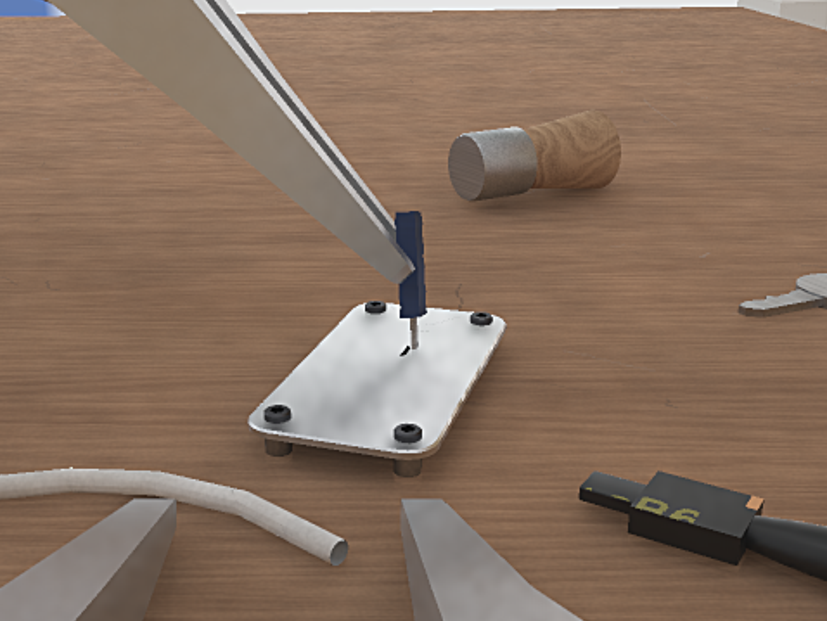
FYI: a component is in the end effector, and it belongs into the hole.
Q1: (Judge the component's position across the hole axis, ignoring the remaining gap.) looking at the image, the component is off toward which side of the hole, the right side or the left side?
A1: the right side

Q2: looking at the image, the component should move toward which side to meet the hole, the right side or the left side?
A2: the left side

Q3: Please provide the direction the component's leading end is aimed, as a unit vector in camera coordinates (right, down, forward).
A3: [0.06, 0.99, 0.09]

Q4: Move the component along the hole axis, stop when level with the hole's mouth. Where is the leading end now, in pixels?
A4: (415, 352)

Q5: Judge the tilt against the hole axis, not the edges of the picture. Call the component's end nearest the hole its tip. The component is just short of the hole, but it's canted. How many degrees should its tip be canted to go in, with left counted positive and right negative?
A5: +4°

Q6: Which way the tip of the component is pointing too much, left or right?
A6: It points too much to the right.

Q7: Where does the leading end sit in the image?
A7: (415, 348)

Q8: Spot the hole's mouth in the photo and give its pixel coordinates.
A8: (405, 351)

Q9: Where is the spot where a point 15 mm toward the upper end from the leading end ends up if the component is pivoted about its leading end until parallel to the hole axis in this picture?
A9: (416, 279)

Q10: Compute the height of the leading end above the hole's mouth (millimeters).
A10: 0.9

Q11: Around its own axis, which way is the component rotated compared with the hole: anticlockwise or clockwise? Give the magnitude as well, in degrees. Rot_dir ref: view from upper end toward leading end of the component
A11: Hard to tell from this view: probably between 14 degrees clockwise and 16 degrees anticlockwise. I'd look again from closer, or from another side.

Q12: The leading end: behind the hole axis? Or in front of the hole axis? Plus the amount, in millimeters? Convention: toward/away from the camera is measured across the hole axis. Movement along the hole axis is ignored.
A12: 0.5 mm in front

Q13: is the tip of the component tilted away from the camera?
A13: no

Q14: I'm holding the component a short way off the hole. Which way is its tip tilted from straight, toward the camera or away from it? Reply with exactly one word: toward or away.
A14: toward
